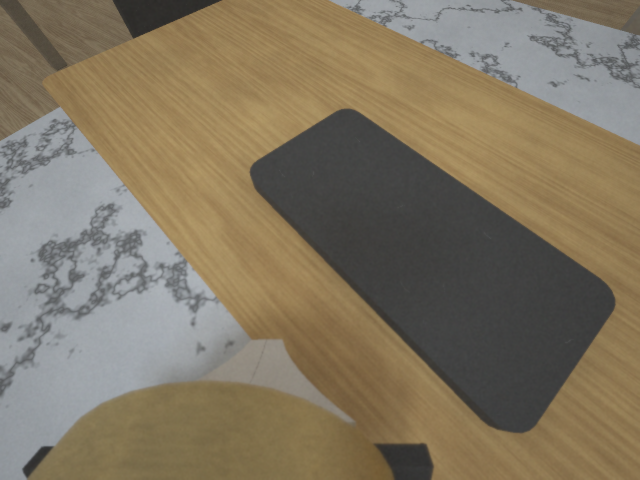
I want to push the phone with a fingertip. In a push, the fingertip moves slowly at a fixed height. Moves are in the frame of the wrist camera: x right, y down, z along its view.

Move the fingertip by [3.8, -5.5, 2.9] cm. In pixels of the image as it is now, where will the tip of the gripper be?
[353, 217]

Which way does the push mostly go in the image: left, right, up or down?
up

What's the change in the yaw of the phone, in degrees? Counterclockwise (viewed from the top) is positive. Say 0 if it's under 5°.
-18

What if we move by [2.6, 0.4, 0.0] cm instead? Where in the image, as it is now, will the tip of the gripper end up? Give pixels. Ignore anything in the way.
[332, 356]

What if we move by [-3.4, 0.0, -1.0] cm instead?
[172, 356]
